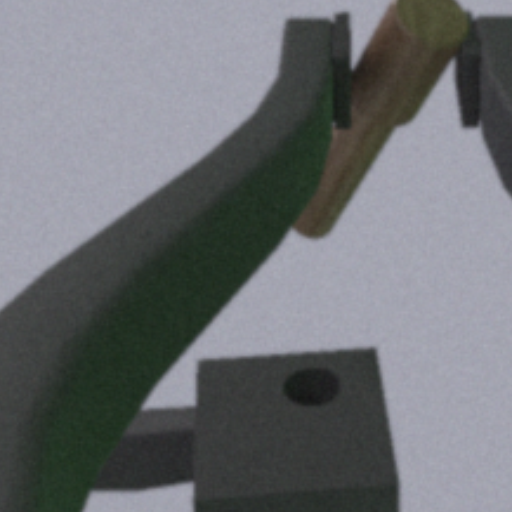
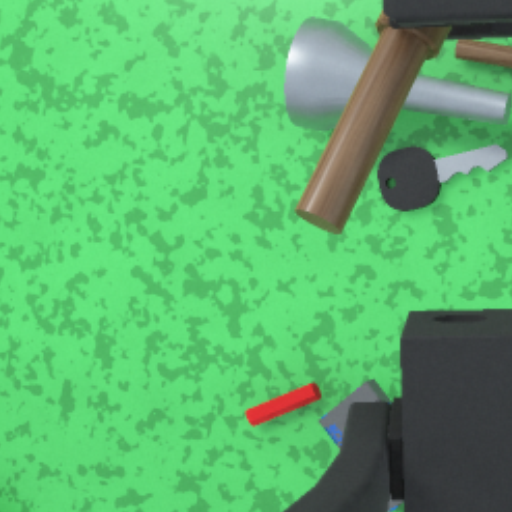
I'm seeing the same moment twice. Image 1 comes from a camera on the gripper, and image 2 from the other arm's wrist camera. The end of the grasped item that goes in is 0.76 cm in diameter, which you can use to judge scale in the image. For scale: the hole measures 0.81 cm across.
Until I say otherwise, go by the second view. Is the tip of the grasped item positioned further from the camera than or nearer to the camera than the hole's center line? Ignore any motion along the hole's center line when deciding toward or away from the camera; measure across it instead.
further
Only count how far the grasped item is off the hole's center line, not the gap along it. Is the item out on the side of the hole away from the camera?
Yes
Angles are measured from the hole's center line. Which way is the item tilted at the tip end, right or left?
Left
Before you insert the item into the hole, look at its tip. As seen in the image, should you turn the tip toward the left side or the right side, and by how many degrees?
The right side, 27 degrees
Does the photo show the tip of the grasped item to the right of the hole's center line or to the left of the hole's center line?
left
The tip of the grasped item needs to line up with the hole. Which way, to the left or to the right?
right
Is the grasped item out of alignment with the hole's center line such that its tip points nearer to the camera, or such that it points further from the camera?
nearer
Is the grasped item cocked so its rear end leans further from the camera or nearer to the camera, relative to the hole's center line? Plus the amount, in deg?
18° further
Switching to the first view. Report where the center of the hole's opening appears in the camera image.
(312, 386)
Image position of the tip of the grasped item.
(310, 216)
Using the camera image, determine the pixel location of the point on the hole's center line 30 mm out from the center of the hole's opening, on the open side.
(306, 199)
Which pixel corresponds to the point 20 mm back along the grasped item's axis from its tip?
(355, 141)
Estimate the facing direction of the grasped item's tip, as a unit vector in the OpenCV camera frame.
[-0.34, 0.65, 0.68]
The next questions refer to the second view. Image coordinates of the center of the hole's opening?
(459, 318)
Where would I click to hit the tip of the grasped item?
(318, 221)
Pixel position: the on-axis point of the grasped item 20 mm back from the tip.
(375, 103)
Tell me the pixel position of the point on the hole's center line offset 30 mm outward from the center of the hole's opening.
(455, 110)
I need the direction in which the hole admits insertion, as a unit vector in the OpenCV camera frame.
[0.02, 0.98, 0.18]
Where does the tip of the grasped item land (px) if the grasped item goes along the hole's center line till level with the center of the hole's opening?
(322, 319)
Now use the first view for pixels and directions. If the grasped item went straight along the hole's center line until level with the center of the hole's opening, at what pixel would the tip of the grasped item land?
(312, 298)
